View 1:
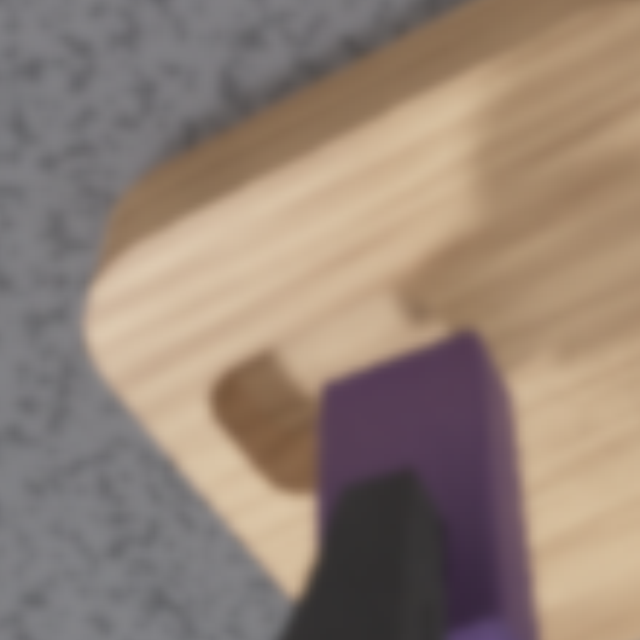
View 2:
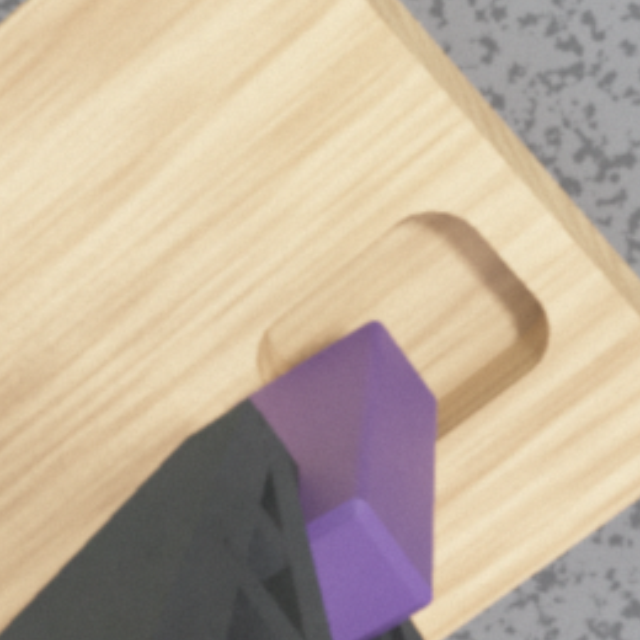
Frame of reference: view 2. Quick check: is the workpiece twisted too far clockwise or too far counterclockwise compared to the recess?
clockwise
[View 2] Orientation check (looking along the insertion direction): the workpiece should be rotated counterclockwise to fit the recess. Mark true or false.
True
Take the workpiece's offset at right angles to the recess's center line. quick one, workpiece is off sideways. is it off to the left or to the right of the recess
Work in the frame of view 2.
to the left
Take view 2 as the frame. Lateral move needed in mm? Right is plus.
4.8 mm
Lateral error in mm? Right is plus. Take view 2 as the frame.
-4.8 mm
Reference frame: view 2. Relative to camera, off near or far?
Far
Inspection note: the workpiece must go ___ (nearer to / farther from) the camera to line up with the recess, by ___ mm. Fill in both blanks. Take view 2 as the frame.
Nearer to, 4.6 mm
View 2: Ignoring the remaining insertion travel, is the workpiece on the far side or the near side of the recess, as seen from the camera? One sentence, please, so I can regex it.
It is on the far side.
